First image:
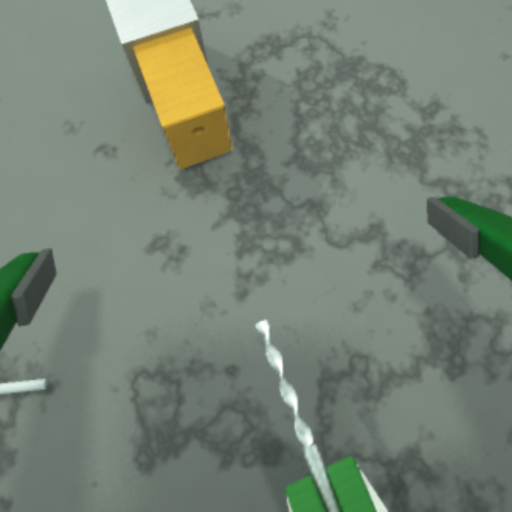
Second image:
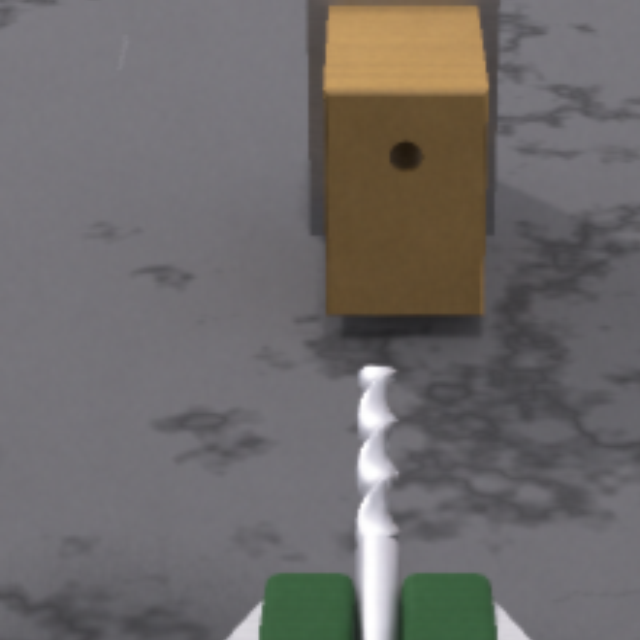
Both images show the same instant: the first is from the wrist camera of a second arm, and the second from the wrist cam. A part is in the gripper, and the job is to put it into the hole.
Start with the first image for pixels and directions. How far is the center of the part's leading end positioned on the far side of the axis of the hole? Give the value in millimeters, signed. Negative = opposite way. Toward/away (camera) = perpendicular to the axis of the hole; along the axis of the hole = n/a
-2.9

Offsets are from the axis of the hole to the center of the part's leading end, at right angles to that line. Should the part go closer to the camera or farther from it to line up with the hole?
Farther
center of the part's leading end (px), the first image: (261, 322)
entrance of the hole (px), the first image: (198, 130)
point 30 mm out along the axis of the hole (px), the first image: (237, 229)
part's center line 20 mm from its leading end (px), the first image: (296, 413)
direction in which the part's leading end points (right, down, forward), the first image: [-0.38, -0.82, 0.42]
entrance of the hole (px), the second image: (406, 157)
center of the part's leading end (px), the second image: (378, 374)
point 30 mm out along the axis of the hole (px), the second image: (410, 280)
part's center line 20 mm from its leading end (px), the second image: (378, 503)
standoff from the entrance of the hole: 53.6 mm
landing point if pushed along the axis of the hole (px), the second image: (378, 131)
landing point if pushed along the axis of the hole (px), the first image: (186, 129)
